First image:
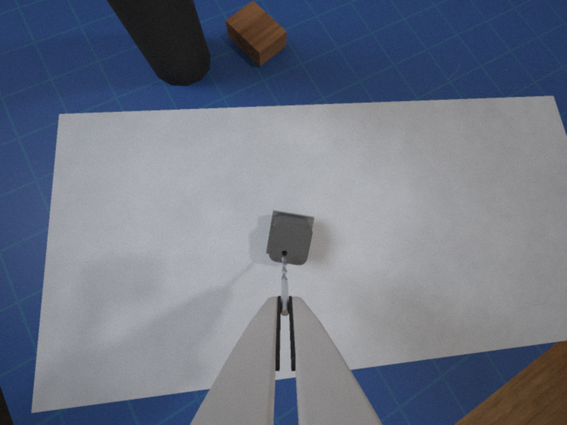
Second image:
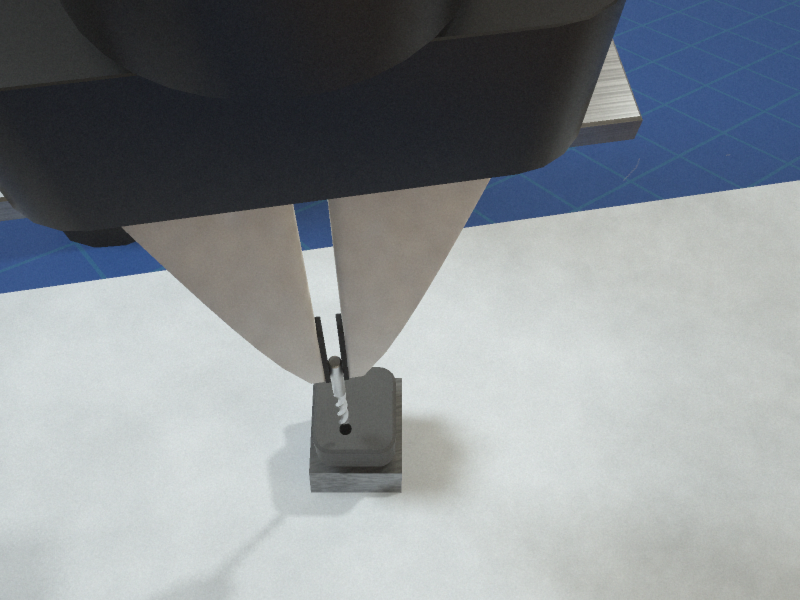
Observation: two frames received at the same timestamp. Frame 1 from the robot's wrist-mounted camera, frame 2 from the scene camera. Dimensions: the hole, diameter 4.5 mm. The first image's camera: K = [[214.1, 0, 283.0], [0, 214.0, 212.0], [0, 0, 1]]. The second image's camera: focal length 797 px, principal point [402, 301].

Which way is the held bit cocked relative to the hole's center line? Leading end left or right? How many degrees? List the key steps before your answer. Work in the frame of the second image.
Leading end at [344, 421]
50 mm back along its center line: [336, 371]
If it were straight, that would be at [336, 371]
The difference has a component of 0.1 px left
At about 3.44 px/mm, that's 0.1 / 3.44 = 0.0 mm
Its back end leans asin(0.0 / 50) = 0° that way
Final answer: 0 degrees
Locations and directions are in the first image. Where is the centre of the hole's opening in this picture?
[284, 253]
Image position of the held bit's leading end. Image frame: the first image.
[284, 258]
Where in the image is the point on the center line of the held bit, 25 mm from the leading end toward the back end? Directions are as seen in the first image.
[284, 275]
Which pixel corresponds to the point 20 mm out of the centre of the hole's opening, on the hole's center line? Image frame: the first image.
[284, 265]
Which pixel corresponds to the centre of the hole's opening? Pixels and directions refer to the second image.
[345, 429]
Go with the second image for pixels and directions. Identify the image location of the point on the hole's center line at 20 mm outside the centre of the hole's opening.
[342, 412]
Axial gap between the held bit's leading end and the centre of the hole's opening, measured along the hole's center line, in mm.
8.9 mm
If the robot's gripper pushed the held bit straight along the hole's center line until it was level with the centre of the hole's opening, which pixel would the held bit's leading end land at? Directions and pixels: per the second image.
[345, 429]
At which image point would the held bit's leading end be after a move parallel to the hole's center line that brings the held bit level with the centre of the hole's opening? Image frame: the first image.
[284, 253]
